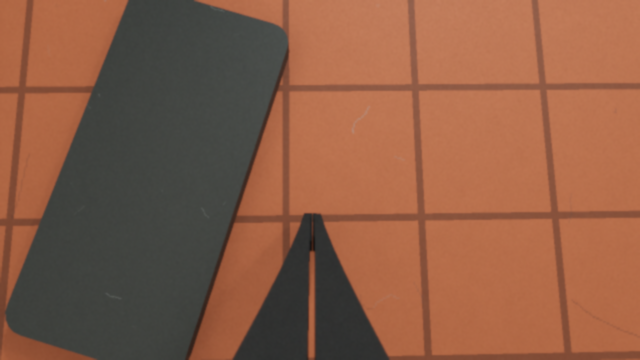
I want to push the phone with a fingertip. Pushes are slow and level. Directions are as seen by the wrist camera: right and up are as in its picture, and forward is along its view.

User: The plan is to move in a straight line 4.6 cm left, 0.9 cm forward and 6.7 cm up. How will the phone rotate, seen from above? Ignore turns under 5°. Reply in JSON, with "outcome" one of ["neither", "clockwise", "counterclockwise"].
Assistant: {"outcome": "counterclockwise"}

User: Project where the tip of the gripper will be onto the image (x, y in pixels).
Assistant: [196, 46]

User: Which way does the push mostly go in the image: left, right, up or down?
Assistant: up

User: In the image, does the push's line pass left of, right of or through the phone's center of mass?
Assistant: Right of it
